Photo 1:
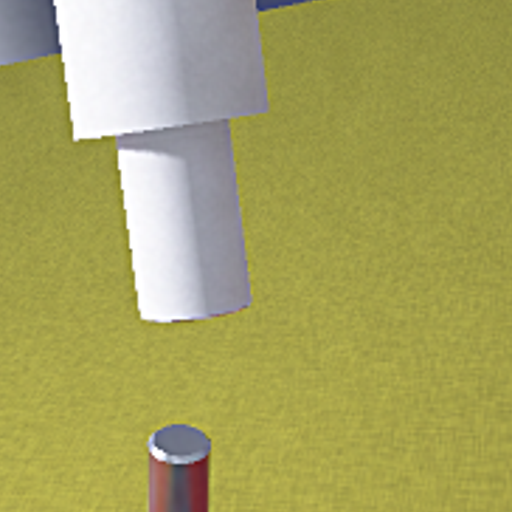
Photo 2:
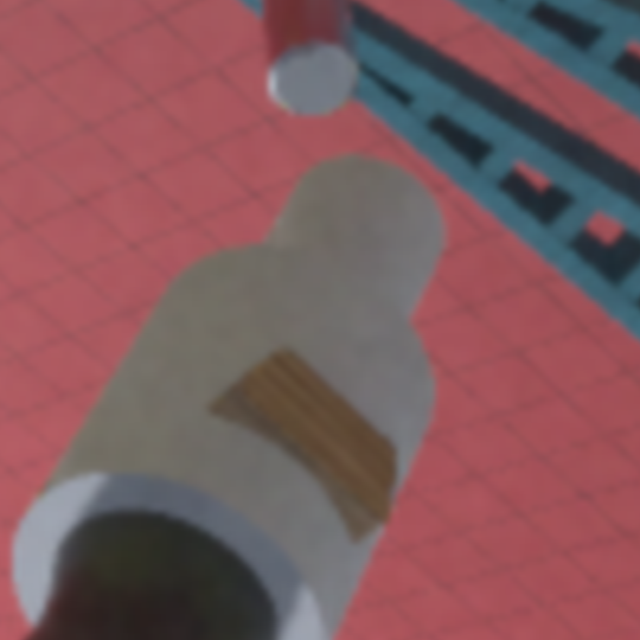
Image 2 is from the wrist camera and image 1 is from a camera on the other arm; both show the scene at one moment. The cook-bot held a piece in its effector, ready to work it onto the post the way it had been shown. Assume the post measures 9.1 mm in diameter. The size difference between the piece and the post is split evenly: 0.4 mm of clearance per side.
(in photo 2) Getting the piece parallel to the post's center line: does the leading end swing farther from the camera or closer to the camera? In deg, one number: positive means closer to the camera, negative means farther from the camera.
7

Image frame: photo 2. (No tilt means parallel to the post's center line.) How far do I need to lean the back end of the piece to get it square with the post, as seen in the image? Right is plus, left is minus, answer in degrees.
20°

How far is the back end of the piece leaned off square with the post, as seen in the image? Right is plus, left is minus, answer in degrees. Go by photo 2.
-20°
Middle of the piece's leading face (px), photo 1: [196, 309]
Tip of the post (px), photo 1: [179, 440]
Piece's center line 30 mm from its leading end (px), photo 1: [165, 79]
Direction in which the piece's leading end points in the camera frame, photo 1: [0.14, 0.98, 0.13]
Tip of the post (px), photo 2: [314, 84]
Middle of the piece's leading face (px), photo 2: [367, 221]
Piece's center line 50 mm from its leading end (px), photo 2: [190, 555]
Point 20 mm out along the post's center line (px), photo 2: [328, 204]
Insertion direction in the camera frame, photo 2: [0.08, -0.58, 0.81]
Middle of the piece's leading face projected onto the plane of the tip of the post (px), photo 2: [348, 82]
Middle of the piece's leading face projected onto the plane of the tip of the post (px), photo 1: [193, 451]
